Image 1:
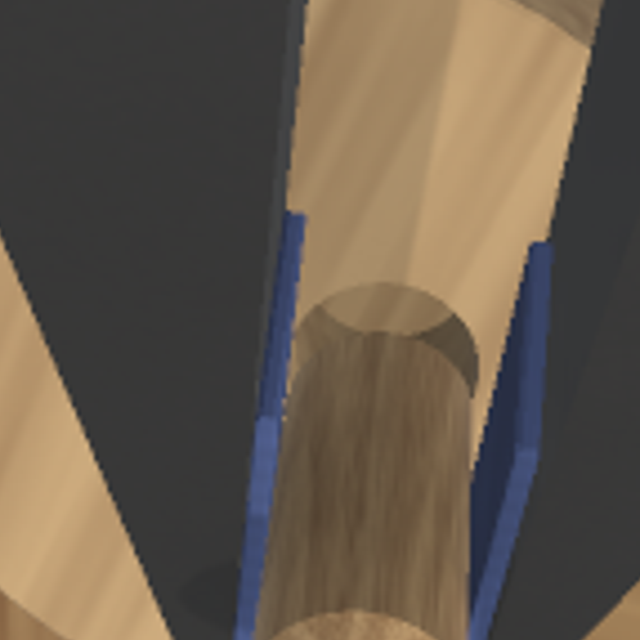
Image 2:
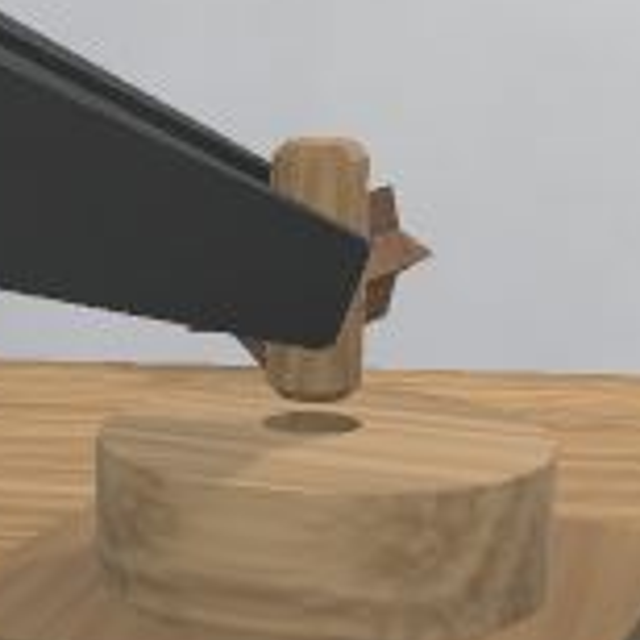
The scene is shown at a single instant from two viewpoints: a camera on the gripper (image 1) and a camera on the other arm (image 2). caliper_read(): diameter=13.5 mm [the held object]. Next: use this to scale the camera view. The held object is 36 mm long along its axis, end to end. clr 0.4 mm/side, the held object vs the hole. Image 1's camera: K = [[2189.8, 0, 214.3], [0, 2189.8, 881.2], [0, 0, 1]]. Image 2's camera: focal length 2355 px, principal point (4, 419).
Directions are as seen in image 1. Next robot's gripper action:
It's lined up and straight, so push it straight in.
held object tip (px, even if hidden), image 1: (379, 400)
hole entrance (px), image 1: (382, 370)
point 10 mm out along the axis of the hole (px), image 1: (376, 444)
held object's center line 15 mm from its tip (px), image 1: (370, 519)
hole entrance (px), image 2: (312, 423)
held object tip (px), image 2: (313, 395)
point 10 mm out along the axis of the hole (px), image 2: (314, 354)
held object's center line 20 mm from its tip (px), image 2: (317, 257)
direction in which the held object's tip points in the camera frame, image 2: [0.00, 0.97, 0.23]
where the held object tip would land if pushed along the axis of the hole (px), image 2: (312, 423)
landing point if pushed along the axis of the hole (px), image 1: (381, 371)
